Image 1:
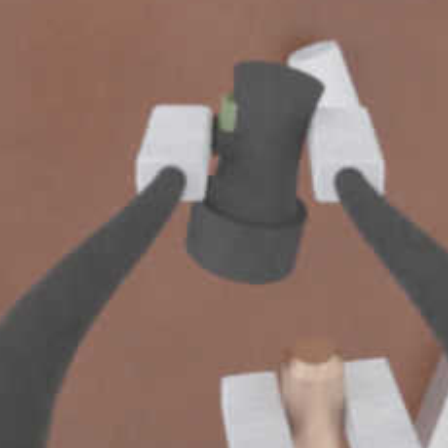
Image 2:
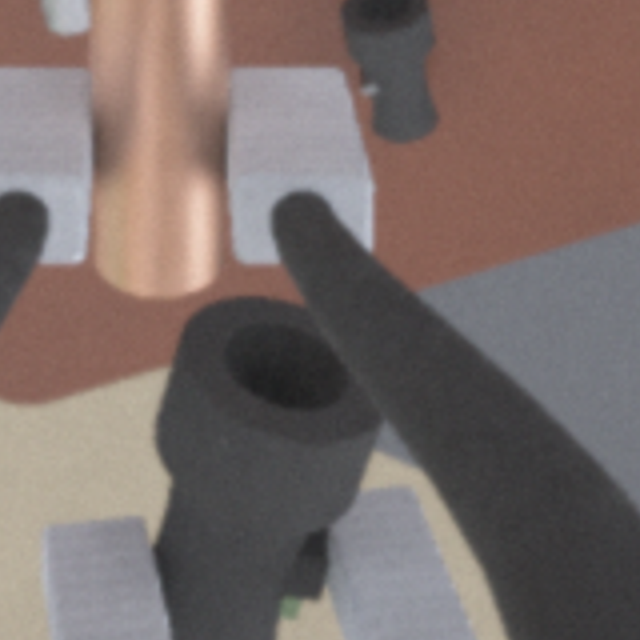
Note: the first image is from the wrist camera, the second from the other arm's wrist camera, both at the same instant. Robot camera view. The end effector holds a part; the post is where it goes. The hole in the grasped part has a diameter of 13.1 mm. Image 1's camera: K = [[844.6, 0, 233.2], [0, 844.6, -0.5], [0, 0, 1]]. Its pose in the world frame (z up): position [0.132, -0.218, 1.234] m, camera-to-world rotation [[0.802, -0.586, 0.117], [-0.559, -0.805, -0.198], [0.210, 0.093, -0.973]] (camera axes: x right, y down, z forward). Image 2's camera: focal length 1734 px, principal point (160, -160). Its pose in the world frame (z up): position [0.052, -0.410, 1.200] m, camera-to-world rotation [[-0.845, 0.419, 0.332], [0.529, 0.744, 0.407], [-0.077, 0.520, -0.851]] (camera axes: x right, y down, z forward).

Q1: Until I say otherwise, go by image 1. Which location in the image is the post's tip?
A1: (313, 351)

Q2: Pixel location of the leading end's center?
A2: (239, 252)

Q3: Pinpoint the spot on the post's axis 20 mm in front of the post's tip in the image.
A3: (312, 259)

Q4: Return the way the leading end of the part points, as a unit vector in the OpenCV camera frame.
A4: [-0.20, 0.95, 0.22]

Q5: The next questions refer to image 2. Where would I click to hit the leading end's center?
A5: (285, 365)

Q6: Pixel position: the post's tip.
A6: (159, 272)

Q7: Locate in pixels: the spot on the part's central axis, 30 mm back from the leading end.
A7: (213, 582)

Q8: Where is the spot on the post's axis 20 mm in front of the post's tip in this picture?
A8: (158, 439)

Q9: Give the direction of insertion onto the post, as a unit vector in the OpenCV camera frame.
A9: [0.00, -0.92, -0.40]

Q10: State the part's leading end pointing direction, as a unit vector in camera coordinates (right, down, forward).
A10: [0.23, -0.90, -0.37]

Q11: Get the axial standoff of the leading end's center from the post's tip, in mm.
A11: 18 mm

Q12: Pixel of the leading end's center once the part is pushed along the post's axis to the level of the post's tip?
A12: (291, 219)

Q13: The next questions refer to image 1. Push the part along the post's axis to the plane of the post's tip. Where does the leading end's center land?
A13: (241, 332)

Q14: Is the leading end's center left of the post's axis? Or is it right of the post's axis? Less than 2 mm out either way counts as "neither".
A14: Left

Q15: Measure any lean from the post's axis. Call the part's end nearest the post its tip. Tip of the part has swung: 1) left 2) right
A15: 1

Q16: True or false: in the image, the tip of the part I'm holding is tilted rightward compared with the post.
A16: False

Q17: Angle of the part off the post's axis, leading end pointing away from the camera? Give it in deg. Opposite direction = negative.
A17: -1

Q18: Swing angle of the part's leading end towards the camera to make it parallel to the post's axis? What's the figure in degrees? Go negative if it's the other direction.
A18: -1

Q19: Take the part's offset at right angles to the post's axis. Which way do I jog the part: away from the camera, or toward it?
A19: toward

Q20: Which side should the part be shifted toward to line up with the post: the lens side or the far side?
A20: the lens side

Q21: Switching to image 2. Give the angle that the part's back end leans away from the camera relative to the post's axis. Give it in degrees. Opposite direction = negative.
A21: -2
